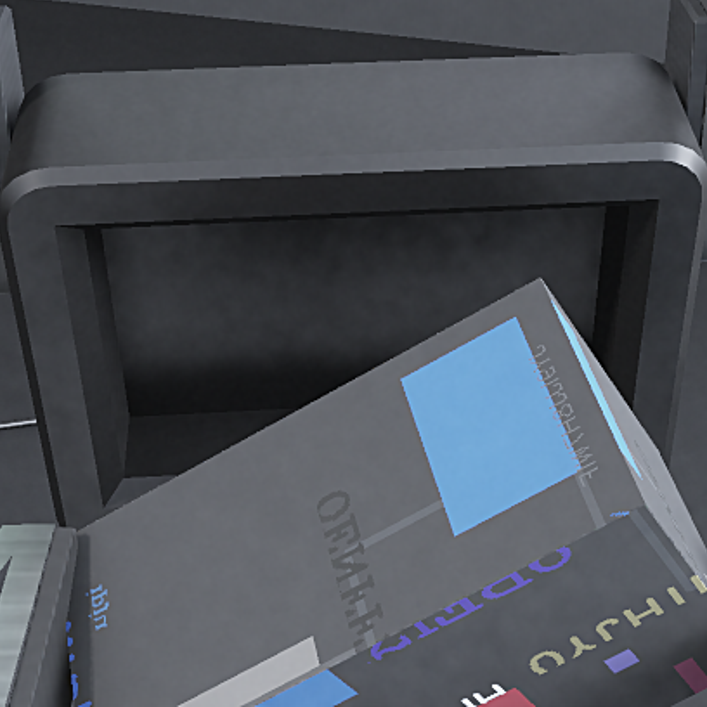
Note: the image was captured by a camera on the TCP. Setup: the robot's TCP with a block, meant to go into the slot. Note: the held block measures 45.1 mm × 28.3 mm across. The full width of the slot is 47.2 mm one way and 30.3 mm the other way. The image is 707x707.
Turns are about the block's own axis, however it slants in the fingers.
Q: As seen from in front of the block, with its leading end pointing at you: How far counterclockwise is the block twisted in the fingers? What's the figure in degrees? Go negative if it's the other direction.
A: -27
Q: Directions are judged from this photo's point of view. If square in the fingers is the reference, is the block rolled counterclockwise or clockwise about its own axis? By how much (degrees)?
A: counterclockwise, 27°
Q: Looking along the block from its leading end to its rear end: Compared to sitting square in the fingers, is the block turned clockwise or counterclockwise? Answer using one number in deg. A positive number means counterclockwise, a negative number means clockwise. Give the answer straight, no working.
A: -27
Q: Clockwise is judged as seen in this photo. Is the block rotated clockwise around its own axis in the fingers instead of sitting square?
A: no
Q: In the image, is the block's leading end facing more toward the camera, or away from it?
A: away
